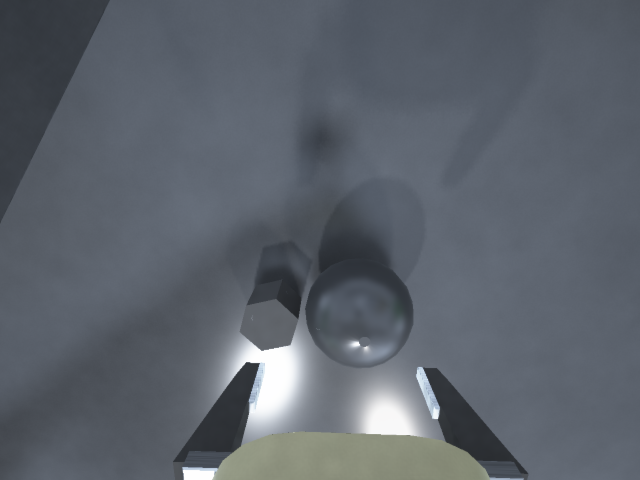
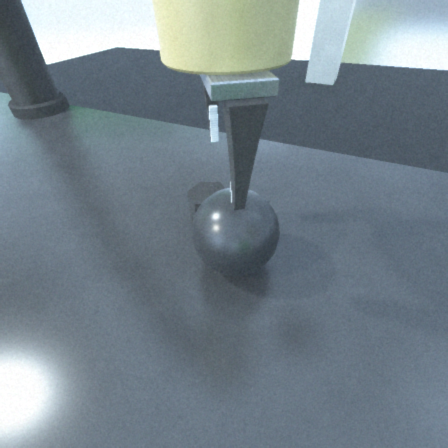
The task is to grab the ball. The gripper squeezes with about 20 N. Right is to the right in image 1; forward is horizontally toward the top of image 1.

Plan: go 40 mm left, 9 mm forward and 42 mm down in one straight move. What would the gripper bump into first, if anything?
The ball
